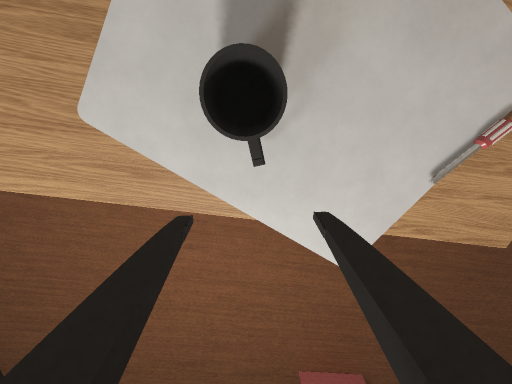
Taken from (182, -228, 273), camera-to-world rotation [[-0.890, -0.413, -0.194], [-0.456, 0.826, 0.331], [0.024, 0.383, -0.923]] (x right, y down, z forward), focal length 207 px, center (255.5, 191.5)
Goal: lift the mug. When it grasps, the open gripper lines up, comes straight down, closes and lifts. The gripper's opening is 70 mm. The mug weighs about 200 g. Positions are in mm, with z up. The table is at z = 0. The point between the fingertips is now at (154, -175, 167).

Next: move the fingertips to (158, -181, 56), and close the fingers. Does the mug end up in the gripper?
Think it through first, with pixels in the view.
Open fingertips: (218, 160) and (283, 158)
Their height above the table: 56 mm
Way in: clear.
The fingers overlap it by 23 mm from their tips.
Width at the pads: 12 mm
Once gripped, the pads press on it head-on.
Weight: about 200 g
Center of mass: (246, 104), 56 mm horizontally from the middle of where it's gripped
The pads can hold that.
Answer: Yes.
